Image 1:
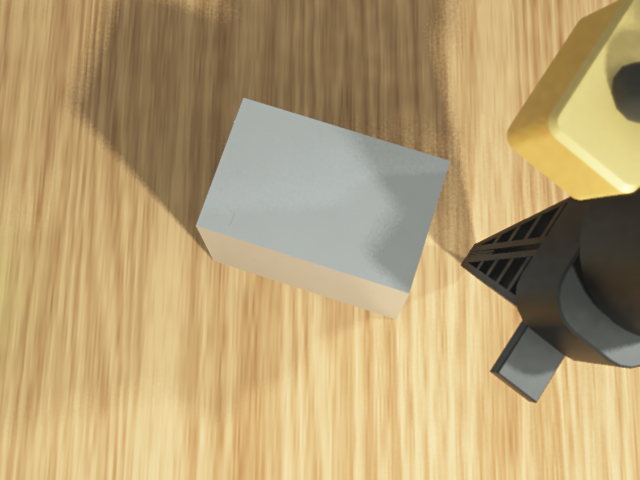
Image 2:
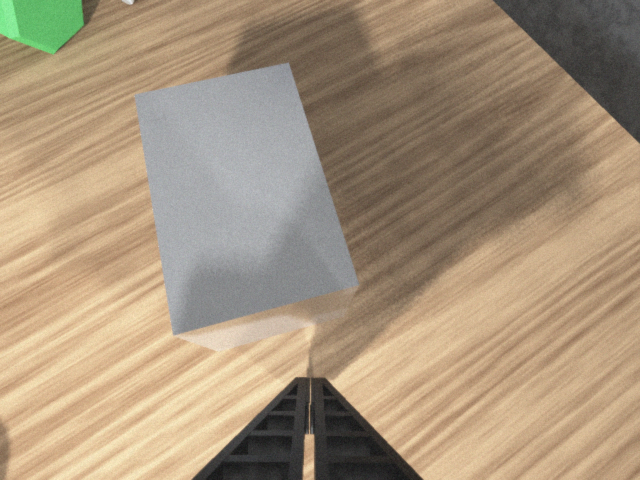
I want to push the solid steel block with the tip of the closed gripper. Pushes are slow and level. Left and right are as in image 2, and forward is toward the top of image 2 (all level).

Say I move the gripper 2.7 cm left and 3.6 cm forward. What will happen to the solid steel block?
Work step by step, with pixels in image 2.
The push goes from (310, 391) to (245, 297).
In image 2, it goes mostly up.
The center of mass is at (250, 218). Projected to the push's height, it's at (257, 235).
The push's line passes left of the center of mass.
Pushing up, left of the center of mass, turns it clockwise.
Answer: It slides, and turns clockwise by about 15° (seen from above).
